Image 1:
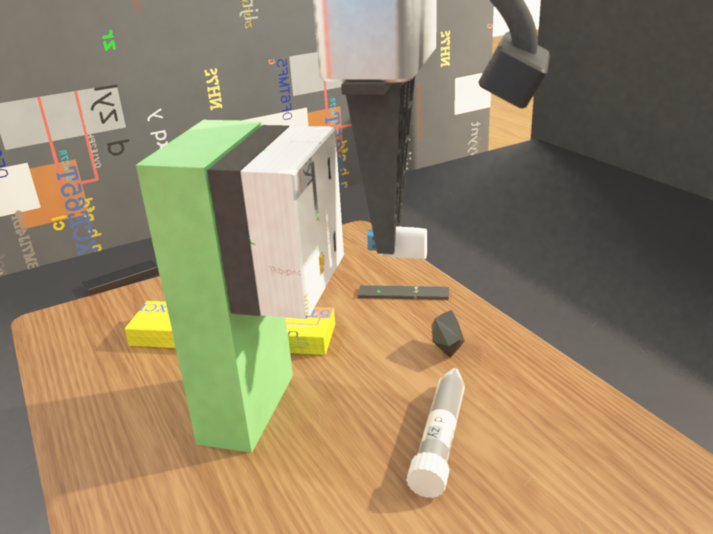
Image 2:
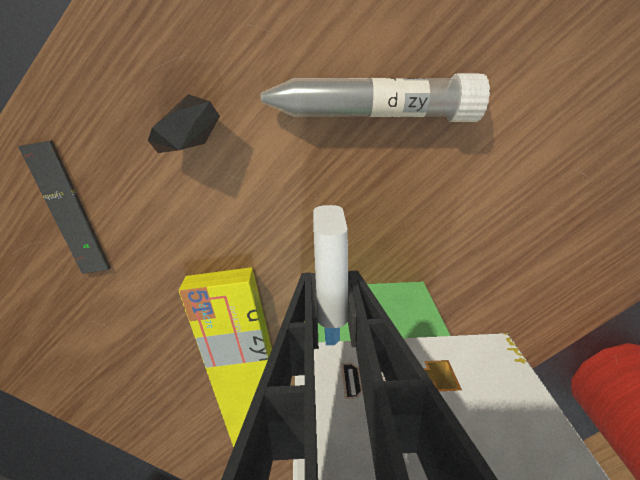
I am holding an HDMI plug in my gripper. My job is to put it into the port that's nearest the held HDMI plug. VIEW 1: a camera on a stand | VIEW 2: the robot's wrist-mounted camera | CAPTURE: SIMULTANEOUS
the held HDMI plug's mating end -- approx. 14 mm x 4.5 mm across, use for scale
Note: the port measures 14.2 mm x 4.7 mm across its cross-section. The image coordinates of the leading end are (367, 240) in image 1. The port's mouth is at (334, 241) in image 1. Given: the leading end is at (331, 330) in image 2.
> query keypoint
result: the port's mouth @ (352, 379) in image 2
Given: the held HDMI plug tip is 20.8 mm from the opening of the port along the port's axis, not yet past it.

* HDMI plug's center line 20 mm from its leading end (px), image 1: (397, 242)
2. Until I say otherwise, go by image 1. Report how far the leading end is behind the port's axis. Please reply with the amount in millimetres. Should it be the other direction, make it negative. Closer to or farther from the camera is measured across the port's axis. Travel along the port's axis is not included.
+6
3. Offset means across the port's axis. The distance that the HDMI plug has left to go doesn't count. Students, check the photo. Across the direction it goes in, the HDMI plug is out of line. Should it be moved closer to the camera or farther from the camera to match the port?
Closer
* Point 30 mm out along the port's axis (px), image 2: (352, 307)
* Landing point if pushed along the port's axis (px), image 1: (337, 238)
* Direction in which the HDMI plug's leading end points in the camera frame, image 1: [-0.97, -0.07, 0.24]
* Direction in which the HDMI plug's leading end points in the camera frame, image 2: [0.03, 0.89, 0.45]
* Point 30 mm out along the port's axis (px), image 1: (379, 244)
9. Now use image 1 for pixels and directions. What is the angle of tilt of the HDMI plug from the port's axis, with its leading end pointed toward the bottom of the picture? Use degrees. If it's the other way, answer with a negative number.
0
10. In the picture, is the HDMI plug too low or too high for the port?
It's too high in the picture.
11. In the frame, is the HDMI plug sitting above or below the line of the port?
Above
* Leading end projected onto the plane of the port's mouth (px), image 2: (332, 379)
